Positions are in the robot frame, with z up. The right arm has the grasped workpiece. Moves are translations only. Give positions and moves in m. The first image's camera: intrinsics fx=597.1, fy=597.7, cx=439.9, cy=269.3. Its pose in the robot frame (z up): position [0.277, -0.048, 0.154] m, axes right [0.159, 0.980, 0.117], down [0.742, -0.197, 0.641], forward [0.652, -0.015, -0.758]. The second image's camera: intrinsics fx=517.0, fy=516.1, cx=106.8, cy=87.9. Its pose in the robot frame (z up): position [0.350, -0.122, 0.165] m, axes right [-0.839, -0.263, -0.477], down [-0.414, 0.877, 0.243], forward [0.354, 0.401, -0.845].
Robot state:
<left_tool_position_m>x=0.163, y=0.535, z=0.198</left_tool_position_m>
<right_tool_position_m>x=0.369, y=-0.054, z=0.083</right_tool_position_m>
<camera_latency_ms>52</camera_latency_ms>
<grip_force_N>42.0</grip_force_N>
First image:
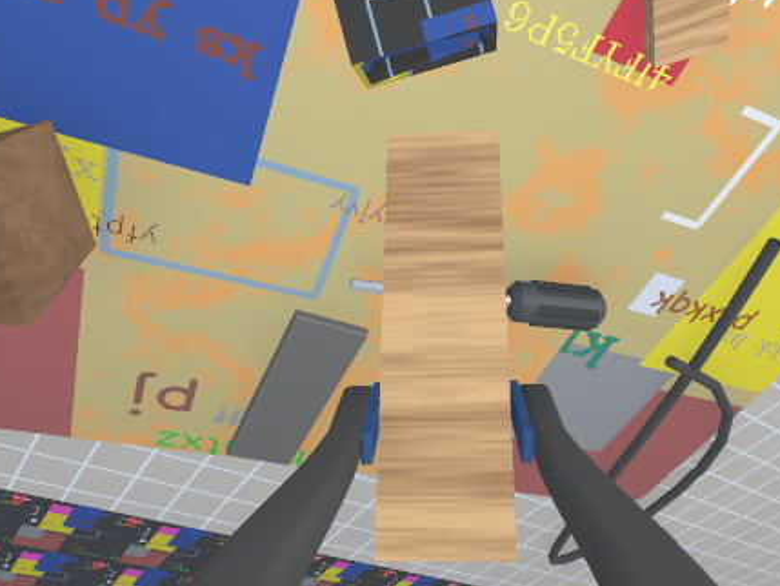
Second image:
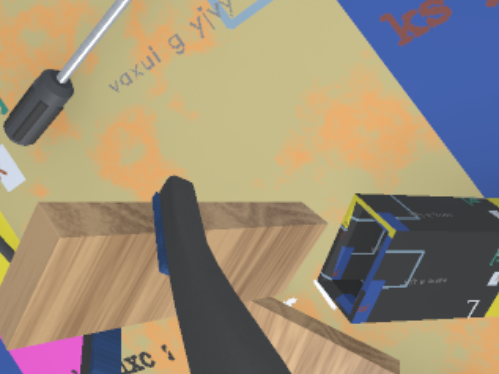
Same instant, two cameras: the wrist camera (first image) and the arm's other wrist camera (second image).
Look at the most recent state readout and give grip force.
42.0 N

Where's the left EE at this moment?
x=0.163, y=0.535, z=0.198

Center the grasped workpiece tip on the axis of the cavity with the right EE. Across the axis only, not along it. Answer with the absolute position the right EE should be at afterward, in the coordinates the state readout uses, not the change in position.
x=0.367, y=-0.053, z=0.085
